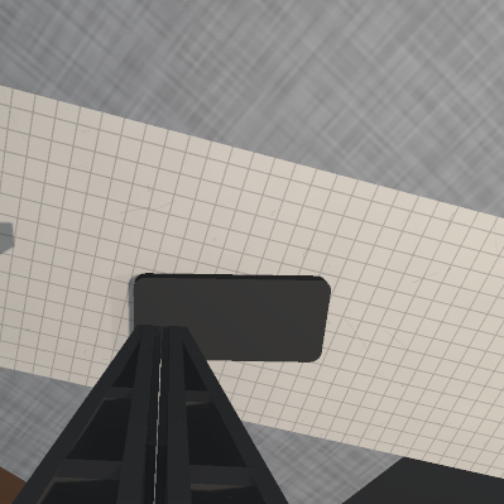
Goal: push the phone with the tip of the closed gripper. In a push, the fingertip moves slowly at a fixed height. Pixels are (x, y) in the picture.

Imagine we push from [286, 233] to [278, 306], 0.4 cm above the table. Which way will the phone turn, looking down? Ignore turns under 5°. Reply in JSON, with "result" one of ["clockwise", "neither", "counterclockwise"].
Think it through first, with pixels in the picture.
In the picture, it goes mostly down.
The center of mass is at [229, 318].
The push's line passes right of the center of mass.
Pushing down, right of the center of mass, turns it clockwise.
Answer: {"result": "clockwise"}
